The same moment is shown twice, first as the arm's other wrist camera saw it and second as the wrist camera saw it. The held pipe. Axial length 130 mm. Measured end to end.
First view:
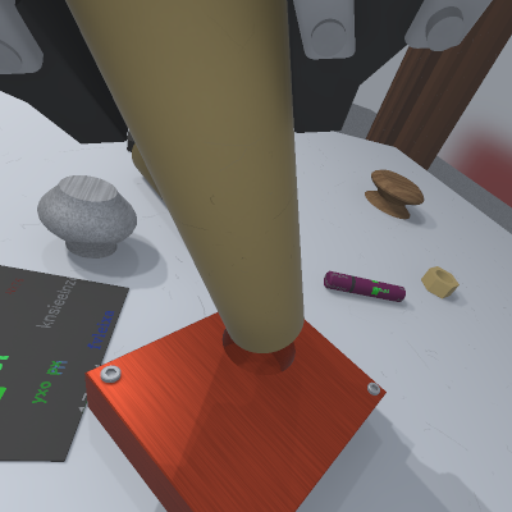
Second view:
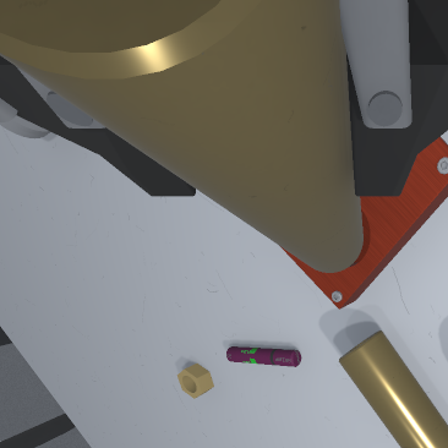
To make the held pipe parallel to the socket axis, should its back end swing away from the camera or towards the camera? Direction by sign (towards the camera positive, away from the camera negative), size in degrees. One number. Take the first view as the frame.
-22
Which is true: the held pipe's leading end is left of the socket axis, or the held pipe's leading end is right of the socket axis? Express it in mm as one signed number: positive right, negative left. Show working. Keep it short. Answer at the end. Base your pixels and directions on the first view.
Leading end at [265, 317], socket at [260, 343]
Gap along the axis ≈ 15.8 mm
Pushed straight in, it lands at [255, 341]
Its miss has a component of 5.4 px left
Scale that way ≈ 2.29 px/mm
Offset = 5.4 / 2.29 = 2.4 mm
=> -2.4
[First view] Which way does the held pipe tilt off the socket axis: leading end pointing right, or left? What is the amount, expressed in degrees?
18° right
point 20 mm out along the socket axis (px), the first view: [273, 312]
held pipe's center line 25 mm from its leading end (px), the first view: [256, 281]
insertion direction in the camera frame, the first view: [-0.36, 0.69, 0.62]
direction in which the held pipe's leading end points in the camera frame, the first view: [0.02, 0.52, 0.85]
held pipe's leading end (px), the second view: [329, 237]
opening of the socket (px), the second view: [340, 234]
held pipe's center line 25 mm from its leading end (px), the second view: [321, 223]
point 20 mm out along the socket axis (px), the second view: [320, 237]
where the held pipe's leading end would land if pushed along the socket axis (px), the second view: [344, 235]
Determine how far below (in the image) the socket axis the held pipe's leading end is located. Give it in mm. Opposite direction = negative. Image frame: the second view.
0.7
